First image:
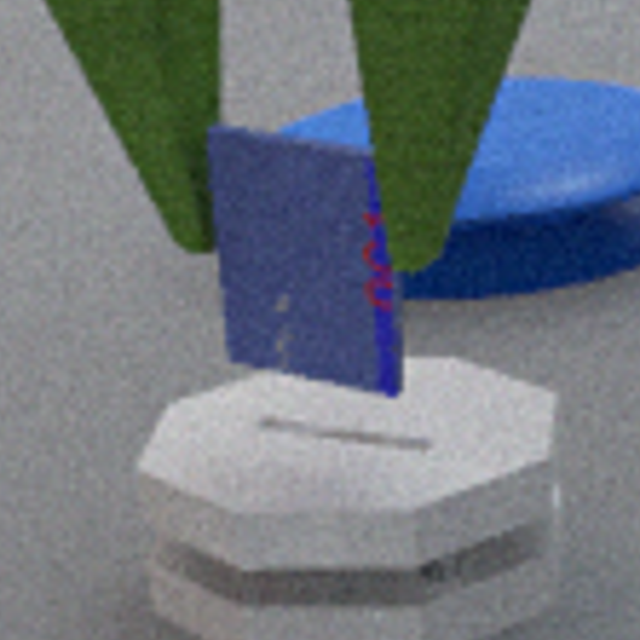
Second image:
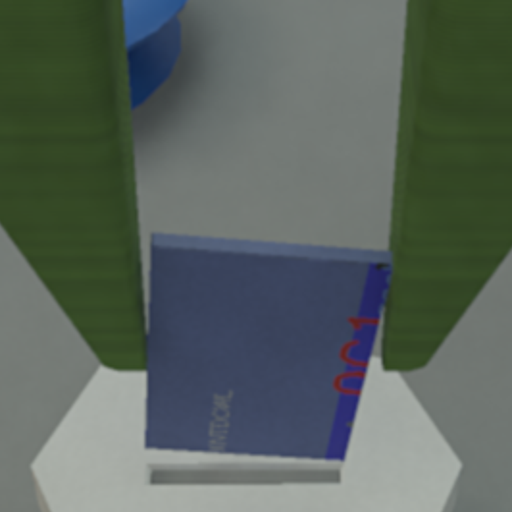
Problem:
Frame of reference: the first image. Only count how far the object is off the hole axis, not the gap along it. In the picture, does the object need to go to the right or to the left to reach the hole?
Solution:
It needs to go to the right.

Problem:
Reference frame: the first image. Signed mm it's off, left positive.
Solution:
3 mm

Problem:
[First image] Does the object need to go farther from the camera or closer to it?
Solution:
Farther from the camera, by 5 mm.

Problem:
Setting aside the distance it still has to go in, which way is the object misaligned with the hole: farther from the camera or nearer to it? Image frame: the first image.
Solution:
Nearer

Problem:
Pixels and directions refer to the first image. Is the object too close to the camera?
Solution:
Yes.

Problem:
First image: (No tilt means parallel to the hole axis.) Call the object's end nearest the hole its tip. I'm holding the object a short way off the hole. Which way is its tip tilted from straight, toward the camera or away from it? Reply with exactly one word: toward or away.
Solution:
away

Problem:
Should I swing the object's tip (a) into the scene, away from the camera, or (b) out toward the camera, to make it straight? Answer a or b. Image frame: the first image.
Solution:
b
